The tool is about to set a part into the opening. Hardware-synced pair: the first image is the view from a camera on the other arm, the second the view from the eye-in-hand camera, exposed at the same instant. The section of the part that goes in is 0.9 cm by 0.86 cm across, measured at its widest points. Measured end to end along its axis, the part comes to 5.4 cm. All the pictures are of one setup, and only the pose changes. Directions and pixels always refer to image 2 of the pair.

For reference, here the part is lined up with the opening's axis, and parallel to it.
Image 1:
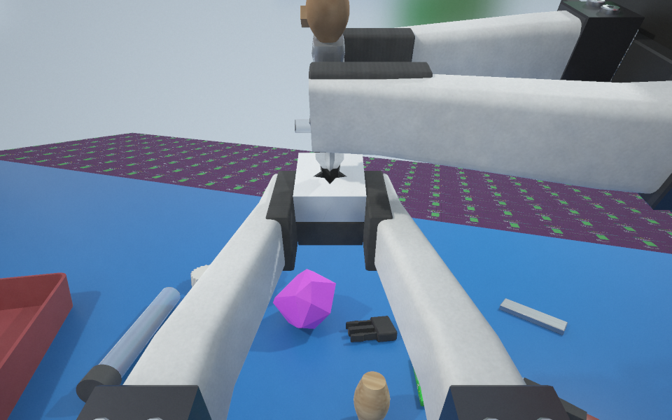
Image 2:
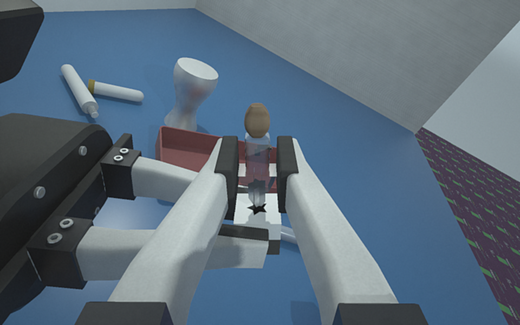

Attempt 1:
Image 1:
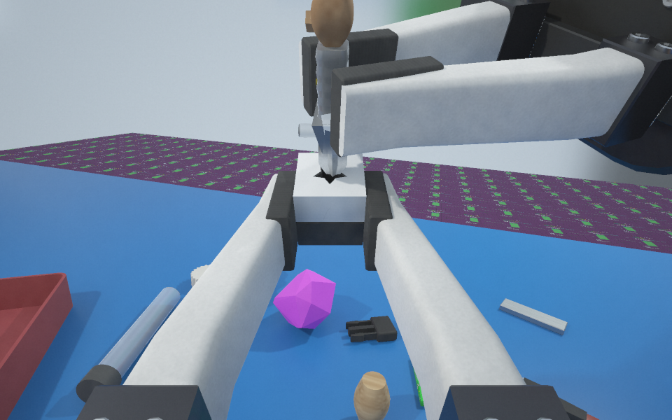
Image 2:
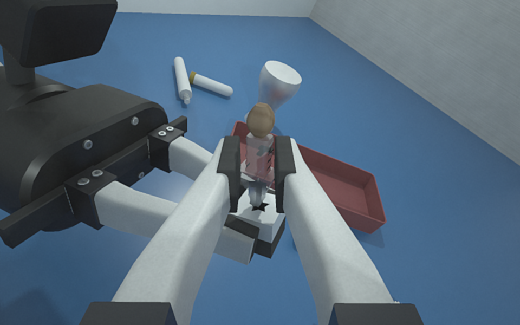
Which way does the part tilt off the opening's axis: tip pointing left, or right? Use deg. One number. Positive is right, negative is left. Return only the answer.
-2.3

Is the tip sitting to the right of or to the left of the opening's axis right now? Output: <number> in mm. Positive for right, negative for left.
-2

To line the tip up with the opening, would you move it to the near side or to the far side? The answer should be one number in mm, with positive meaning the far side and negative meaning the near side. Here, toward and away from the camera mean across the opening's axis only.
0

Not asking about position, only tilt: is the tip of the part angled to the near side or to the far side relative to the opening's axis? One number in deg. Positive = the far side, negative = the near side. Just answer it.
+1.1

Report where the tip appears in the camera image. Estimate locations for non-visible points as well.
[256, 204]

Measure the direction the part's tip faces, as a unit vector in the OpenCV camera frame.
[-0.05, 0.84, 0.55]

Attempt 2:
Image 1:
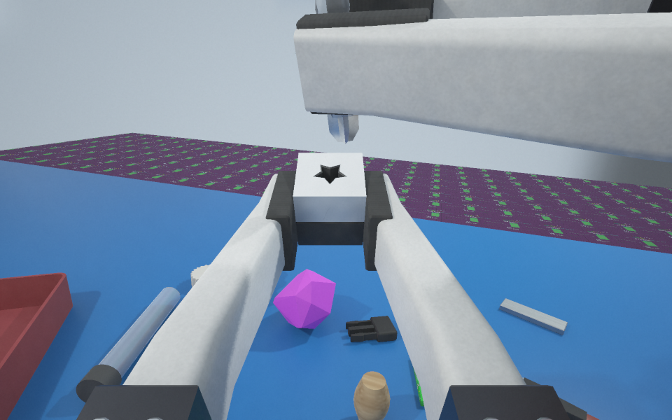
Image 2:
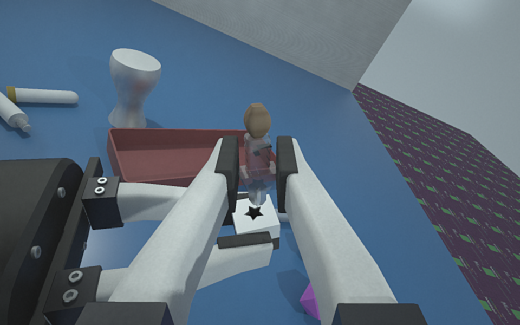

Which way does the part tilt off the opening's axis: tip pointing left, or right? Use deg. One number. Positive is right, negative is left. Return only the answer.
-1.8

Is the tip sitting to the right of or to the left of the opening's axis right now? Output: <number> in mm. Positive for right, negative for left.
+2

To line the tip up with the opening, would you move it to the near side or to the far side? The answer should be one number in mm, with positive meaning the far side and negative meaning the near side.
+4

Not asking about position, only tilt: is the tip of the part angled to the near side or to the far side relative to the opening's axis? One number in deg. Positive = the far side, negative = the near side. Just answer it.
-6.2

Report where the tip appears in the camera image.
[257, 204]

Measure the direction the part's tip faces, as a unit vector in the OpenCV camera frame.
[0.00, 0.83, 0.55]

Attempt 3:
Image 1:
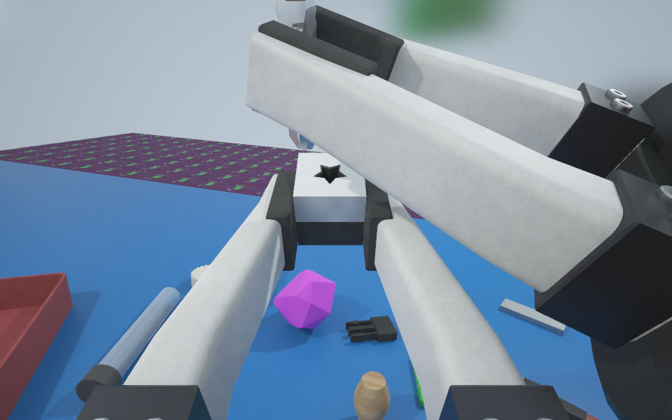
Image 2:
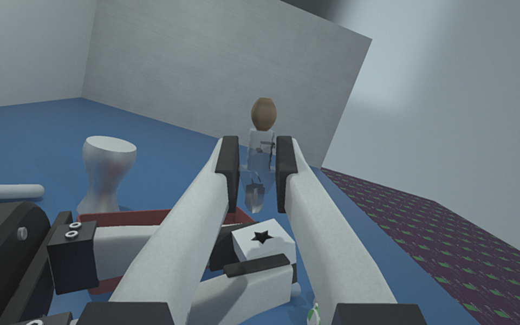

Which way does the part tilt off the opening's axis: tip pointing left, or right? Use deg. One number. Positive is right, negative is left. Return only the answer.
-11.6

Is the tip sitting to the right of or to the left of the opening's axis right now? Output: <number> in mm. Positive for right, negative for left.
-3

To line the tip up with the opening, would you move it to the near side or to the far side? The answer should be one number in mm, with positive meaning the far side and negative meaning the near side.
-7

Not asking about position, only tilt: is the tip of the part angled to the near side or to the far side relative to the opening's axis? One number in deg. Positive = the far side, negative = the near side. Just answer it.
-5.1

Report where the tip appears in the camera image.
[253, 211]

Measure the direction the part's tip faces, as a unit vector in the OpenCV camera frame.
[-0.10, 0.96, 0.26]

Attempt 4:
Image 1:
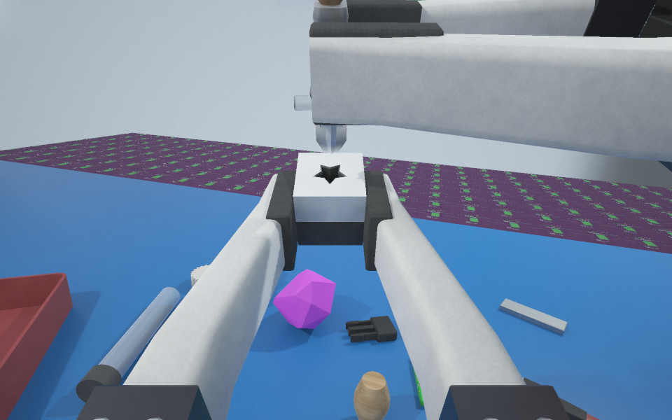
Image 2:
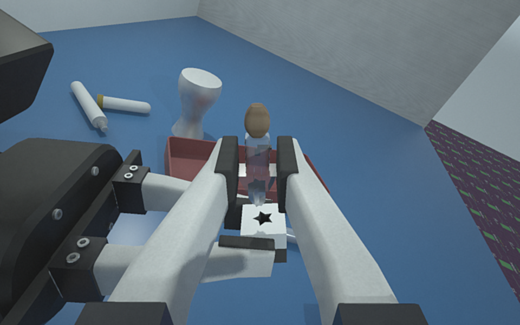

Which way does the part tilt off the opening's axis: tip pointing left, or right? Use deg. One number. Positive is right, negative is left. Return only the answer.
-3.4

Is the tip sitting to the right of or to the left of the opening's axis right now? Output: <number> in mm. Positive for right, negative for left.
-2

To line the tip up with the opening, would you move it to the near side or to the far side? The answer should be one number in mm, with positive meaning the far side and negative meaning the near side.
0

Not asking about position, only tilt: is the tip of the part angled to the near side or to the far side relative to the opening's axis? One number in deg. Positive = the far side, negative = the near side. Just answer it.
+0.4

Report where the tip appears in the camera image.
[257, 204]

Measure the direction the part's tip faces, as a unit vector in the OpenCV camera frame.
[0.00, 0.83, 0.55]

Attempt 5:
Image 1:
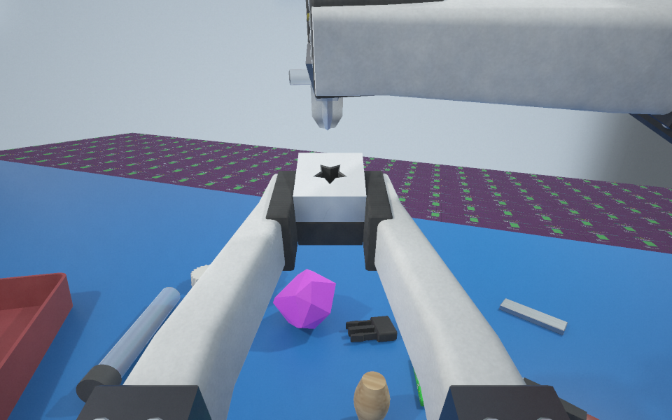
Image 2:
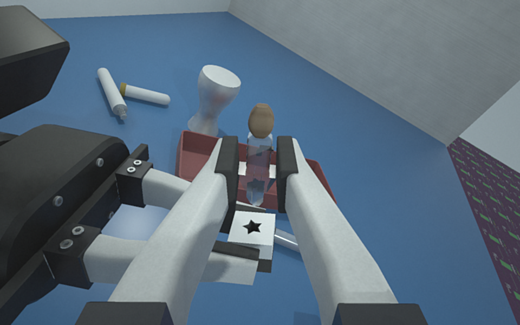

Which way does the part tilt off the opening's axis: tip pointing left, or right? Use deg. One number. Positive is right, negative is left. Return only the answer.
-3.7

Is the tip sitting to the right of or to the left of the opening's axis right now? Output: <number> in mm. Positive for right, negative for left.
+2

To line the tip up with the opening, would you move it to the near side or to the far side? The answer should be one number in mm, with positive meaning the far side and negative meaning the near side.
0

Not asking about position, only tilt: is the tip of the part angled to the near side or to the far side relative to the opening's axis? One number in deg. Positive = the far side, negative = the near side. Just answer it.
+0.6

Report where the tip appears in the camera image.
[255, 203]

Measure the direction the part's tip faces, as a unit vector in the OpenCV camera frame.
[-0.06, 0.83, 0.56]
